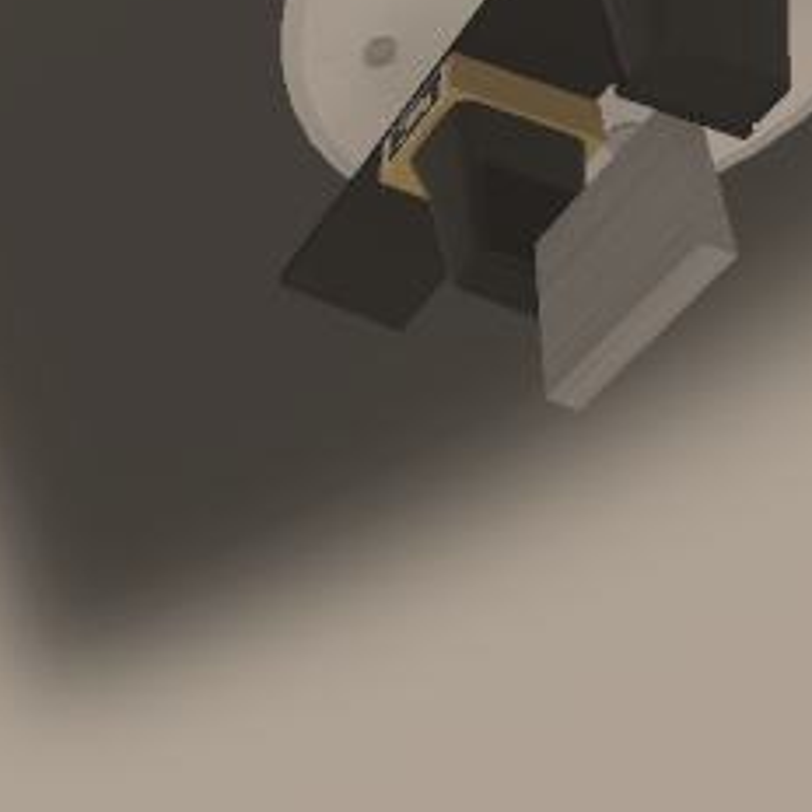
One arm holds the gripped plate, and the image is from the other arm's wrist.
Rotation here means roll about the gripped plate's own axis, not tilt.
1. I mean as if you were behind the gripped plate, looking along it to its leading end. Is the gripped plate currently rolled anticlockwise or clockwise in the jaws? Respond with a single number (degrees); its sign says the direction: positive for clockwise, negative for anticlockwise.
0
